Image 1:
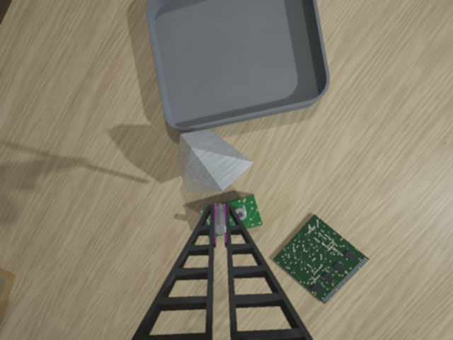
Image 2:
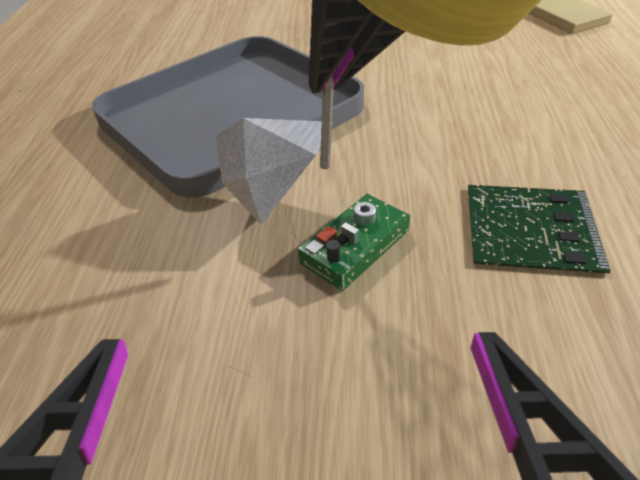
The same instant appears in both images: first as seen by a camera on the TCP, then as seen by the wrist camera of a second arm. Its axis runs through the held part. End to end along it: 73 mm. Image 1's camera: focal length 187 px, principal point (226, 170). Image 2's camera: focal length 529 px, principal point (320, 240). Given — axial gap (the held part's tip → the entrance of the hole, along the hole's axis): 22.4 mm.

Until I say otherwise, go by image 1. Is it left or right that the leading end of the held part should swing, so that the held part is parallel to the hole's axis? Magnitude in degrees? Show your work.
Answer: Leading end at (219, 206)
50 mm back along its center line: (220, 218)
If it were straight, that would be at (202, 229)
The difference has a component of 16.7 px right
At about 2.05 px/mm, that's 16.7 / 2.05 = 8.1 mm
Its back end leans asin(8.1 / 50) = 9° that way, so its leading end points left
So: right, 9 degrees

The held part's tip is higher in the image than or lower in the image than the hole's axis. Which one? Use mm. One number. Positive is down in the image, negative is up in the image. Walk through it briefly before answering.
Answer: Leading end at (219, 206), hole at (239, 214)
Gap along the axis ≈ 22.4 mm
Pushed straight in, it lands at (224, 200)
Its miss has a component of 13.7 px up in the image
Scale that way ≈ 1.16 px/mm
Offset = 13.7 / 1.16 = 11.8 mm
So: -11.8

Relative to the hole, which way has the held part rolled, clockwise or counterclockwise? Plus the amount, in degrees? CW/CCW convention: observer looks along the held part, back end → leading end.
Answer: Unclear from this view: somewhere between 19 degrees clockwise and 12 degrees counterclockwise. A closer look or another angle would help.

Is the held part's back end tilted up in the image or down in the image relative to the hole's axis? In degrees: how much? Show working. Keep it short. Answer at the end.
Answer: Leading end at (219, 206)
50 mm back along its center line: (220, 218)
If it were straight, that would be at (202, 229)
The difference has a component of 11.9 px up in the image
At about 2.06 px/mm, that's 11.9 / 2.06 = 5.8 mm
Its back end leans asin(5.8 / 50) = 7° that way, so its leading end points down in the image
So: up, 7 degrees
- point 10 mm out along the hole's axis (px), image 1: (239, 218)
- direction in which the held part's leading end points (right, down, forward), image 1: [-0.04, 0.08, 1.00]
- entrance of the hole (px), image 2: (364, 208)
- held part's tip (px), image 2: (324, 167)
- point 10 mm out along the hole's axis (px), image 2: (364, 192)
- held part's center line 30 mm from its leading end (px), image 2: (327, 102)
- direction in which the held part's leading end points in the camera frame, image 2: [-0.03, 0.83, 0.56]
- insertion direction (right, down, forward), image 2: [0.05, 0.71, 0.70]
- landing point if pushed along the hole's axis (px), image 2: (326, 205)

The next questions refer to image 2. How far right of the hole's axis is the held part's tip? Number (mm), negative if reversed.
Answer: -17.9

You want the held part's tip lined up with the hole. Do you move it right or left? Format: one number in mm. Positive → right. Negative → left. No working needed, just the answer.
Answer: +17.9
